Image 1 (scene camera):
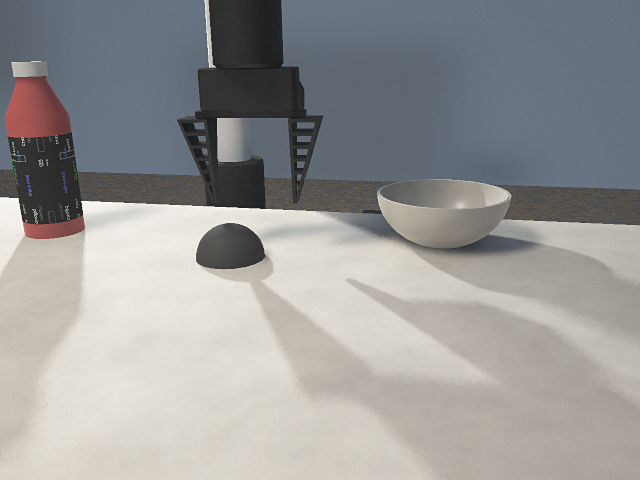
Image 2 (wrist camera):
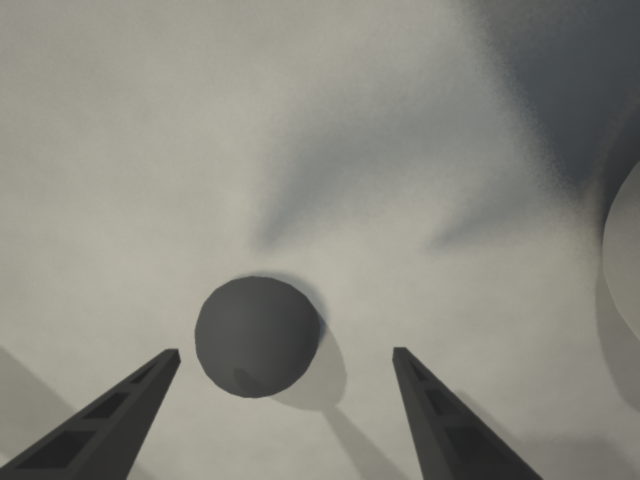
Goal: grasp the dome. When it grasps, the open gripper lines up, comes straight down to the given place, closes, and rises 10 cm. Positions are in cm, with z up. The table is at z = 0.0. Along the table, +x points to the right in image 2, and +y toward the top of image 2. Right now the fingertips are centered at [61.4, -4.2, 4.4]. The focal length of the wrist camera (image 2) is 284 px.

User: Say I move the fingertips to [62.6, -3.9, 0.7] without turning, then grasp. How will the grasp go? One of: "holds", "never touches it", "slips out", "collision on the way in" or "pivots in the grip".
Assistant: collision on the way in

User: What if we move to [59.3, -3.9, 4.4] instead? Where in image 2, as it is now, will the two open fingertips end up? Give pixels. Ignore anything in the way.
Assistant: [113, 349] and [329, 348]

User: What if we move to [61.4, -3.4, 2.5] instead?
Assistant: [199, 302] and [382, 301]

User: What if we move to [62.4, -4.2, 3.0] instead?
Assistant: [223, 327] and [410, 326]
